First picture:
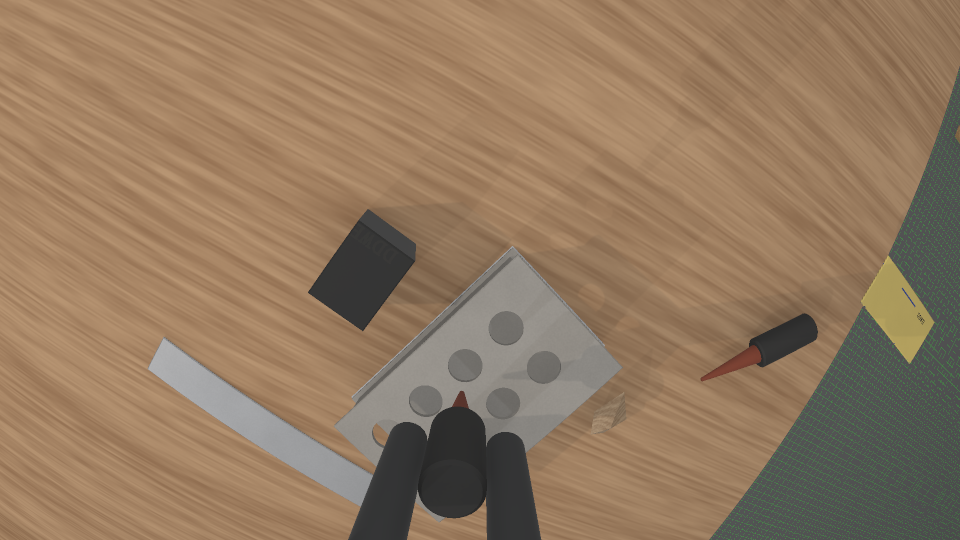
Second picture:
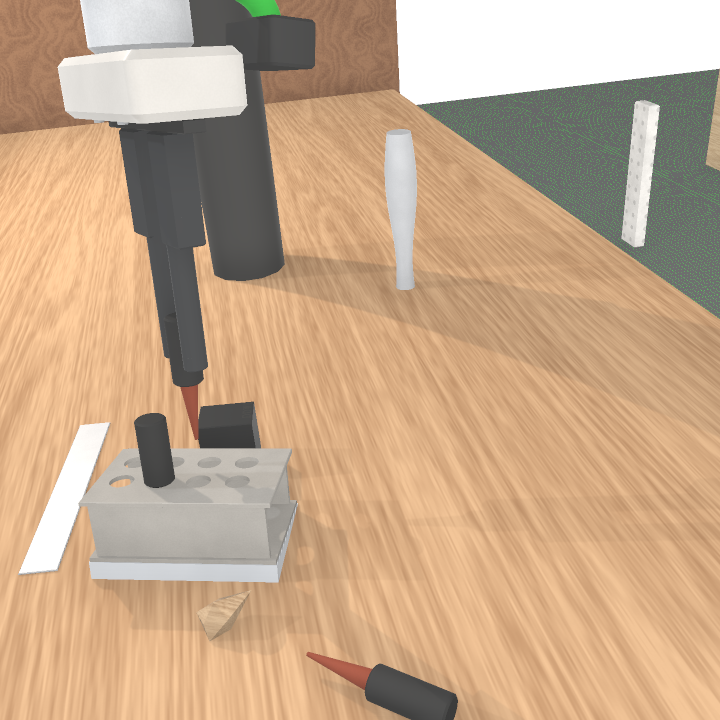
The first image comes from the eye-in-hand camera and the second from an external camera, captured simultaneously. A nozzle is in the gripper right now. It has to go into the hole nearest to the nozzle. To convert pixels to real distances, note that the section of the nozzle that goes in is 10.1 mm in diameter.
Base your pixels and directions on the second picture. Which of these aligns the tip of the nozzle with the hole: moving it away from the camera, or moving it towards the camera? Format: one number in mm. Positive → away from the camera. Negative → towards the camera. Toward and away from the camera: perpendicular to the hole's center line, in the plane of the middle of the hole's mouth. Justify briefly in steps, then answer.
The second picture: tip at [196, 439], hole at [209, 462]
The first picture: tip at [461, 393], hole at [465, 365]
Let g be the gap along the axis, d the offset away from the second picture's camera, and s the offset to the right in the second picture
s ≈ -5.3 mm
In the second picture it looks 14.0 mm out along the axis: 0.89 g + 0.45 d = 14.0
In the first picture it looks -0.3 mm across the axis (right is positive): -0.93 d + 0.36 s = -0.3
Solving: g = 16.6 mm, d = -1.7 mm
So: 1.7

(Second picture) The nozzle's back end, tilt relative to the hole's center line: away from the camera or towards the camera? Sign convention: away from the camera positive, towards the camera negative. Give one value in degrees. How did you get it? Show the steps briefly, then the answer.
If it were straight, the nozzle would be seen about 65° from end-on
It's seen about 65° from end-on
Its back end leans 65 - 65 = 0°
So: 0

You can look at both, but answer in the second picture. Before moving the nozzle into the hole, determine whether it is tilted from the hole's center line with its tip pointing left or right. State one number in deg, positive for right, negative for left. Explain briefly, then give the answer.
Tip at [196, 439]
30 mm back along its center line: [189, 389]
If it were straight, that would be at [189, 389]
The difference has a component of 0.0 px right
At about 1.88 px/mm, that's 0.0 / 1.88 = 0.0 mm
Its back end leans asin(0.0 / 30) = 0° that way
So: 0

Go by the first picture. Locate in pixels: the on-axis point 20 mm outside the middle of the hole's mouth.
[463, 381]

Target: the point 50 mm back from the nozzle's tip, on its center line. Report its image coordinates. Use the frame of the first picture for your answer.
[455, 452]

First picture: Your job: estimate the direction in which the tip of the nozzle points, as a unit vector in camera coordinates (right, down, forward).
[0.00, -0.11, 0.99]

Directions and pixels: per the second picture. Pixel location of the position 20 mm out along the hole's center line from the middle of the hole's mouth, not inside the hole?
[205, 430]

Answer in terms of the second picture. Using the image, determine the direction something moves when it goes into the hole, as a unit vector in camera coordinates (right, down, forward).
[0.05, 0.93, 0.35]

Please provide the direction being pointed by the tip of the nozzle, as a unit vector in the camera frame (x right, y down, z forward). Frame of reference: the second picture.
[0.05, 0.93, 0.35]

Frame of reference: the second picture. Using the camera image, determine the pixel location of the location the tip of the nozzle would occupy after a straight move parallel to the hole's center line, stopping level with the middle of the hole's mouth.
[200, 465]

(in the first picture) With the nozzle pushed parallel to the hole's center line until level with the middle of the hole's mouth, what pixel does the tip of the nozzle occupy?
[463, 379]
